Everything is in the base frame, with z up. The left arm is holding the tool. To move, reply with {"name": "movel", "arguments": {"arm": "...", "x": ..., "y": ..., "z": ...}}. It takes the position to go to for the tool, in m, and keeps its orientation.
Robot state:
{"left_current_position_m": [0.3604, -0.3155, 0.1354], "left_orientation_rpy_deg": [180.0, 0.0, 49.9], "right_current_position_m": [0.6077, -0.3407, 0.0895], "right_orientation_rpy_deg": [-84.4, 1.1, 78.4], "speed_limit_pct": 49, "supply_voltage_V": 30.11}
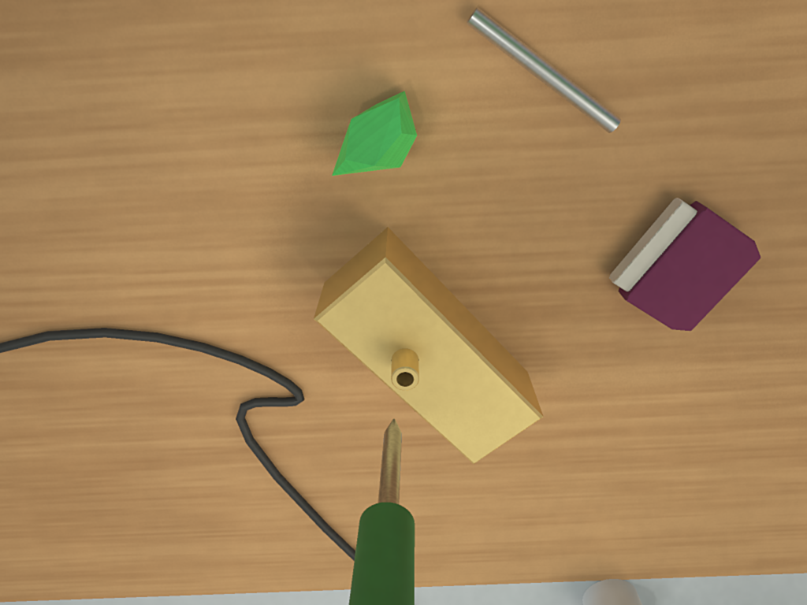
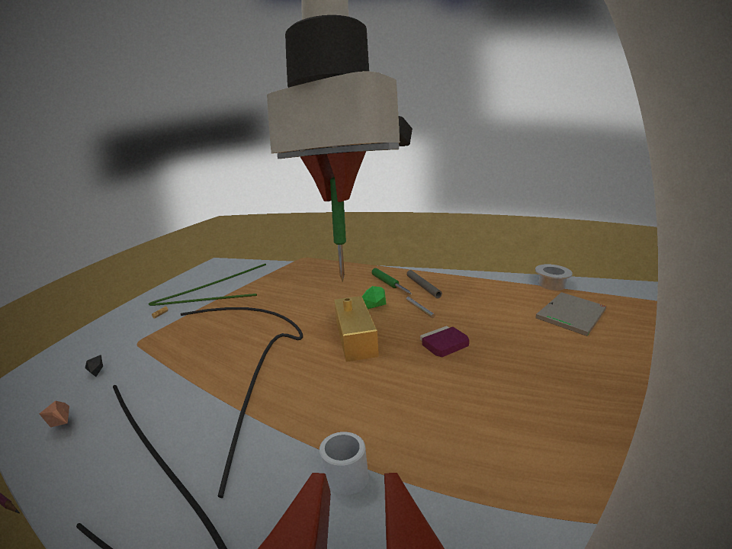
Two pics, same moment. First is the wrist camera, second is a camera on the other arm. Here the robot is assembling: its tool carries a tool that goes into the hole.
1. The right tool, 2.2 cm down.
{"name": "movel", "arguments": {"arm": "right", "x": 0.6077, "y": -0.3407, "z": 0.0675}}
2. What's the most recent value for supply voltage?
30.11 V
